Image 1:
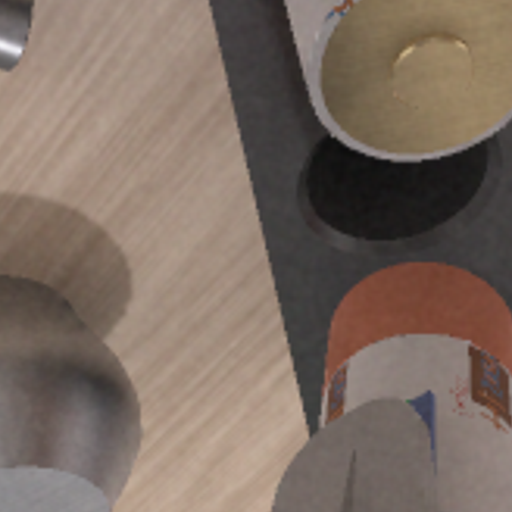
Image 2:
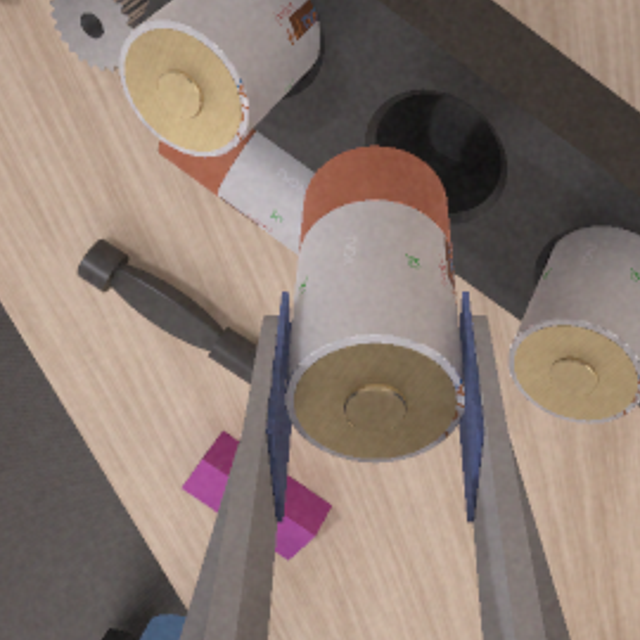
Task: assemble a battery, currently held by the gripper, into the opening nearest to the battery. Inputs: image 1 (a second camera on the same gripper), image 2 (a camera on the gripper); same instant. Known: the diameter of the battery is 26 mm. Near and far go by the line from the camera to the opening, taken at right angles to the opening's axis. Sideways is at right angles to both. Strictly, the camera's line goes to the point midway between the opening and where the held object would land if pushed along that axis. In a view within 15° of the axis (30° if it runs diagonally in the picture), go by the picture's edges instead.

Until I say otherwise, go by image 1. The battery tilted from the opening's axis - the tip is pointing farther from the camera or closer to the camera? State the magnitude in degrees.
Farther, 20 deg
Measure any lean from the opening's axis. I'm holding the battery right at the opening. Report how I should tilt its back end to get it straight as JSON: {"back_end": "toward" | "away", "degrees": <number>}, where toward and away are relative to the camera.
{"back_end": "away", "degrees": 20}
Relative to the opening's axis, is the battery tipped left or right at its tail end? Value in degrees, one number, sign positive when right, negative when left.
-9
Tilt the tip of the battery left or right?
Left
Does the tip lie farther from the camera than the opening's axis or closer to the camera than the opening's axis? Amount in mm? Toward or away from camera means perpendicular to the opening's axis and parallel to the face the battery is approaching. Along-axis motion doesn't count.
Farther, 3.8 mm
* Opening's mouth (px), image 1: (400, 182)
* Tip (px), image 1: (423, 343)
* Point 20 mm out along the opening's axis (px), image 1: (431, 286)
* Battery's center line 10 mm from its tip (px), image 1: (422, 386)
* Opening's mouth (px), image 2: (434, 160)
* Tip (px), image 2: (375, 208)
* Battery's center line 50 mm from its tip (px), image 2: (375, 404)
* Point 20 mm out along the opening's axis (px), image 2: (399, 213)
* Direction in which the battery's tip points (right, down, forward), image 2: [0.00, -0.68, 0.73]
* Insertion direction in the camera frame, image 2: [0.37, -0.65, 0.66]
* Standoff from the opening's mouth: 26.0 mm
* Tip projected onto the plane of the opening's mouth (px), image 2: (423, 138)
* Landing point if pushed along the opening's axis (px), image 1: (384, 206)
